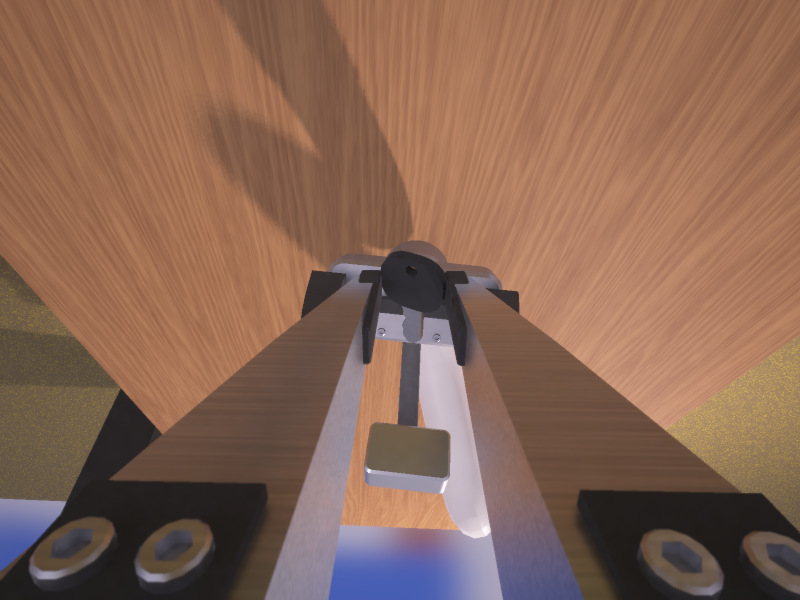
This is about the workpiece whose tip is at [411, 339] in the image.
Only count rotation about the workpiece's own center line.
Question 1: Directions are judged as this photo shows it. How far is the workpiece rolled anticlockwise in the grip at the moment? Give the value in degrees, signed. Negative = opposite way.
-23

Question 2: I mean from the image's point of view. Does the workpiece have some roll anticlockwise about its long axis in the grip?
no

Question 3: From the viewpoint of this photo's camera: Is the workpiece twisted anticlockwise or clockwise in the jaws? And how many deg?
23° clockwise
